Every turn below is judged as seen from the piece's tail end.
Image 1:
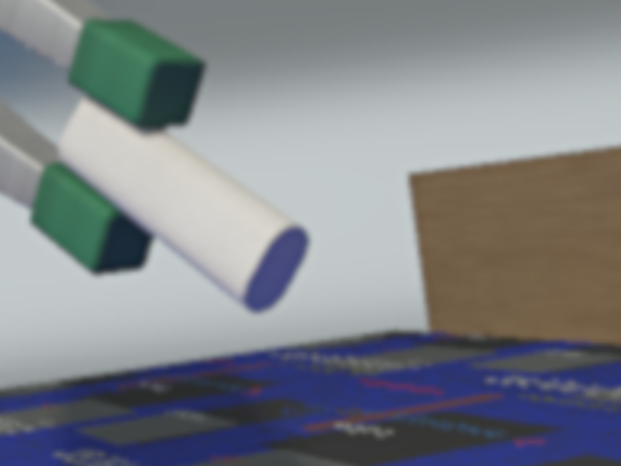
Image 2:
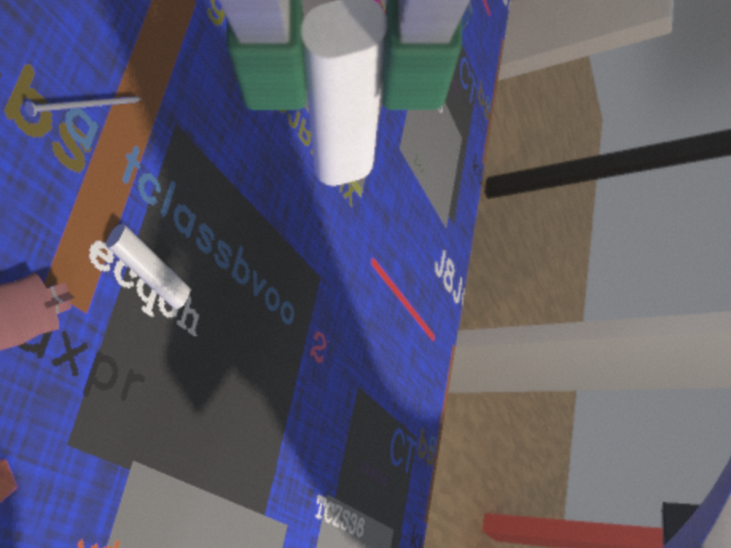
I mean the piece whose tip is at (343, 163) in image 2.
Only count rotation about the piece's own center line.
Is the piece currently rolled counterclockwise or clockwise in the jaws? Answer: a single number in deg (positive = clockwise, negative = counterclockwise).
-16
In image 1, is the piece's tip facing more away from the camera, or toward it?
Toward
